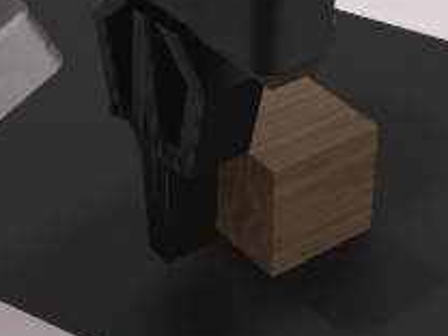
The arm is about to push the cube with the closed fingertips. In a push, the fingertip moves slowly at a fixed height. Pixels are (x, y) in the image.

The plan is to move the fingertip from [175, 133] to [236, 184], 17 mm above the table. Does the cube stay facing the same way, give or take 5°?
No.
